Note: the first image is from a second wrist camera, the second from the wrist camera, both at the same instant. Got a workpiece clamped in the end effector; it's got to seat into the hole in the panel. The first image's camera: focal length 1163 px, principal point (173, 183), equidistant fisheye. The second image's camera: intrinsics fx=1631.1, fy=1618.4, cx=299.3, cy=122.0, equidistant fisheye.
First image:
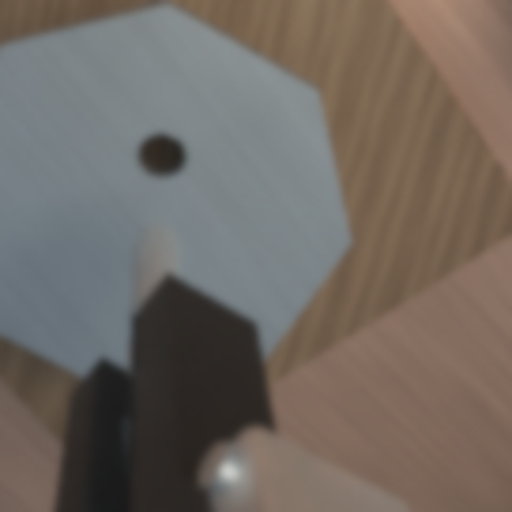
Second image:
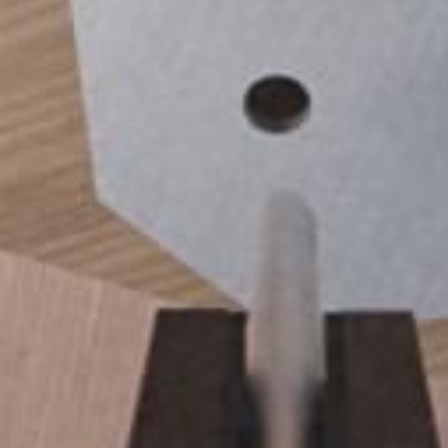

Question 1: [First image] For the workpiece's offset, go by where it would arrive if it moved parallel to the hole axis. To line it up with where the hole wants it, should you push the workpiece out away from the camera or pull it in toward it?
Pull in
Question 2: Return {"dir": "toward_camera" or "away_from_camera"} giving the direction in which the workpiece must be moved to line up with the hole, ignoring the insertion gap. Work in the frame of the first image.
{"dir": "toward_camera"}
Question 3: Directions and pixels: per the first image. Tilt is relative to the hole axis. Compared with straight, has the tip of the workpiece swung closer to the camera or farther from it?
closer
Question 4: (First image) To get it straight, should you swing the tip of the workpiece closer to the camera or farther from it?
farther
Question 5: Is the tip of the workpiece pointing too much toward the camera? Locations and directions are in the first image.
Yes
